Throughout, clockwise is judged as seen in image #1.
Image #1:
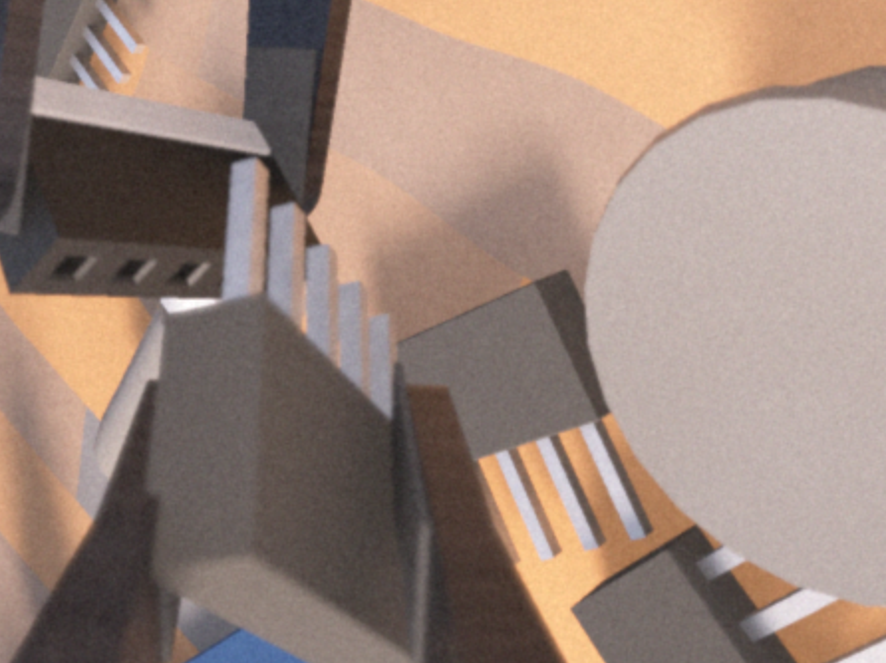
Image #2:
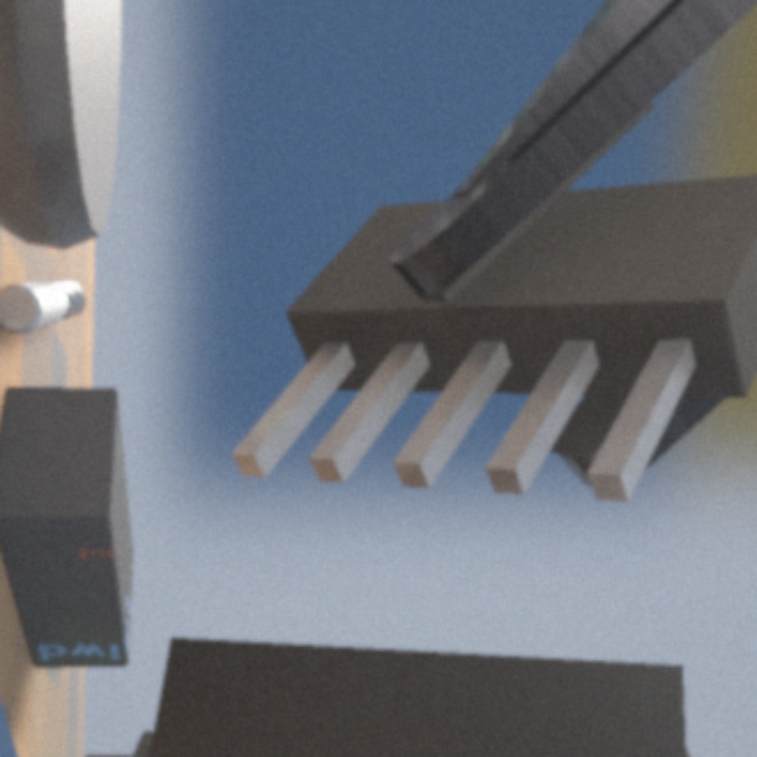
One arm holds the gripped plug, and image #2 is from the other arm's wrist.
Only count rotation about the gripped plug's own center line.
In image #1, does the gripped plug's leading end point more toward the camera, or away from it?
Away
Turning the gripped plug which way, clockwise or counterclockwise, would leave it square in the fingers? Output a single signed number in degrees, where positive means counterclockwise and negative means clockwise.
-26
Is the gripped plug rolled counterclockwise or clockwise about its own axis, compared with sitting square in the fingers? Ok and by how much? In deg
26° counterclockwise
